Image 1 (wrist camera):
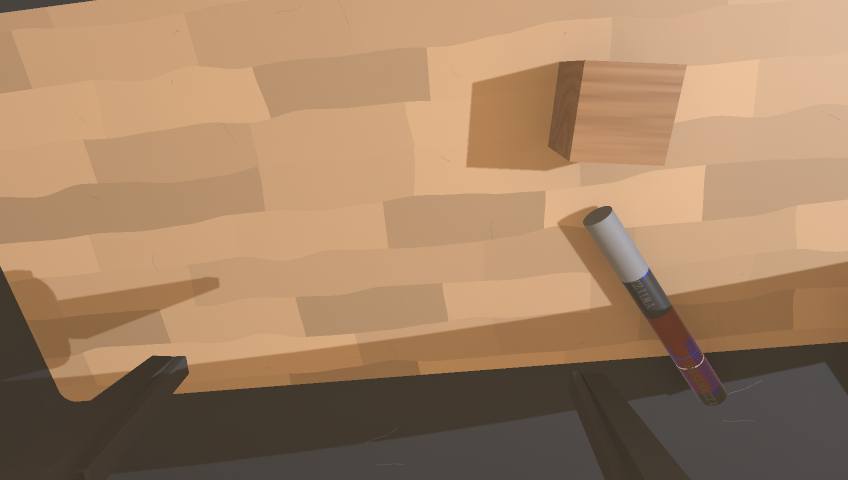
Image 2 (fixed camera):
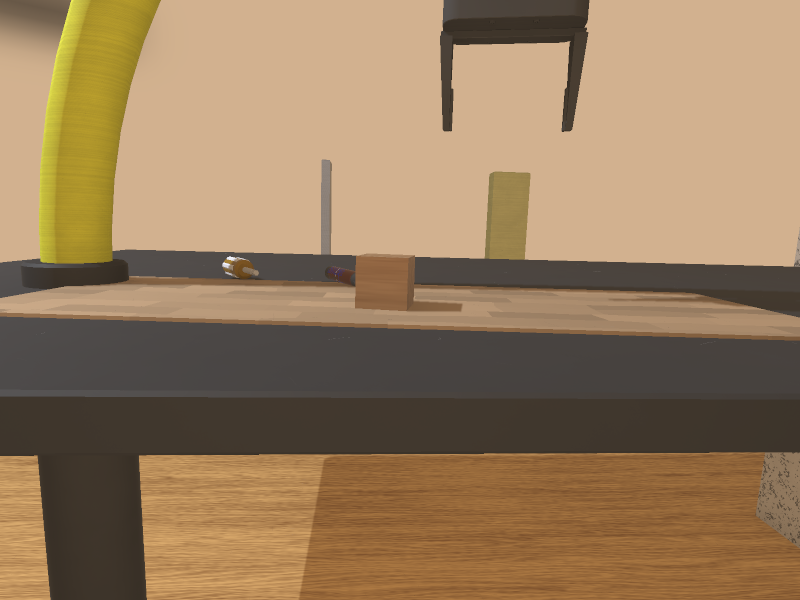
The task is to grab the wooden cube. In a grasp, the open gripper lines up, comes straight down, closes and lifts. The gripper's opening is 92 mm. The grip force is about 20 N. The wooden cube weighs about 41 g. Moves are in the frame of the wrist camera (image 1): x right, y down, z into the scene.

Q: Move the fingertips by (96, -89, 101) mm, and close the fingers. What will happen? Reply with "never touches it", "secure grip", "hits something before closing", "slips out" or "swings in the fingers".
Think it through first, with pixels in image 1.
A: Open fingertips: (507, 112) and (707, 118)
Their height above the table: 19 mm
Way in: clear.
The fingers overlap it by 22 mm from their tips.
Width at the pads: 40 mm
Once gripped, the pads press on it head-on.
Weight: about 41 g
Center of mass: (608, 110), 2 mm horizontally from the middle of where it's gripped
The pads can hold that.
Answer: secure grip
